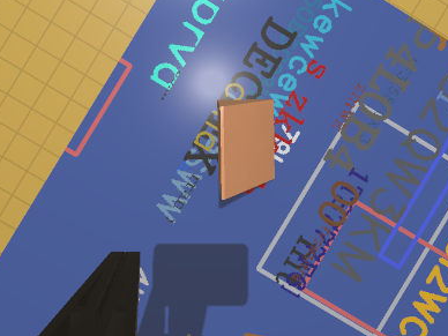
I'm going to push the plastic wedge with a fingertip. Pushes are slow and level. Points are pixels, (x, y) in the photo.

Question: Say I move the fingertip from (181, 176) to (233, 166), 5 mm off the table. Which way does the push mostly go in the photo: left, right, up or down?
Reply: right

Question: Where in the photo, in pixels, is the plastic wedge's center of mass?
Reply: (239, 143)

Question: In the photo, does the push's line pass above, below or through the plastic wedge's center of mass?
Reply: Below it

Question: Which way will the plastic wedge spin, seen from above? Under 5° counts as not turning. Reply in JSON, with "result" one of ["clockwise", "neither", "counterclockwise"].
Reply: {"result": "counterclockwise"}
